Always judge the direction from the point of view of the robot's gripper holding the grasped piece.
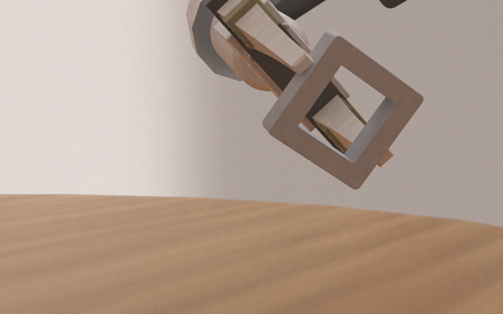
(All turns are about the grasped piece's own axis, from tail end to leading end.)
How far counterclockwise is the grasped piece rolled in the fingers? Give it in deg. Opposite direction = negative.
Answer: -13
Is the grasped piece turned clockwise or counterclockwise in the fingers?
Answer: Clockwise
